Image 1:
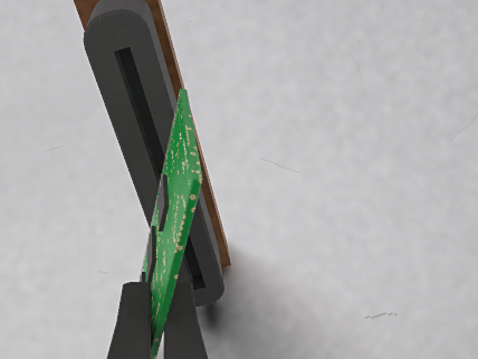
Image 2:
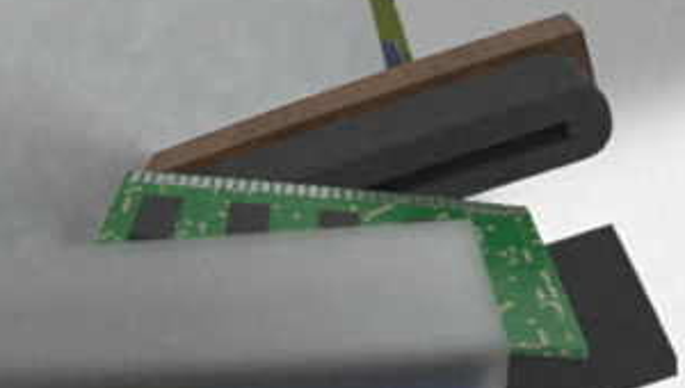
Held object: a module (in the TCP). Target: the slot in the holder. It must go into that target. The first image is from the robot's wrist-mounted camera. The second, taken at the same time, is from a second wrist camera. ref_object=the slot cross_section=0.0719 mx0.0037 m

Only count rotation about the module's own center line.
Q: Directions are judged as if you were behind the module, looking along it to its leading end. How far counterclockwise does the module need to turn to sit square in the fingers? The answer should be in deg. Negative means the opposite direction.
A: 10.3
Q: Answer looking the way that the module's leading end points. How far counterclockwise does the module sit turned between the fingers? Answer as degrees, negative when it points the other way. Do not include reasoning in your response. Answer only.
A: -10.3
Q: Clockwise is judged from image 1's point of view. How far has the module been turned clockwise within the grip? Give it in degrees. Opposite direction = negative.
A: 10.3
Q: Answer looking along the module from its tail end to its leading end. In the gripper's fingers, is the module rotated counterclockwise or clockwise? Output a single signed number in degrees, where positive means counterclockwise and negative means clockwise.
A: -10.3
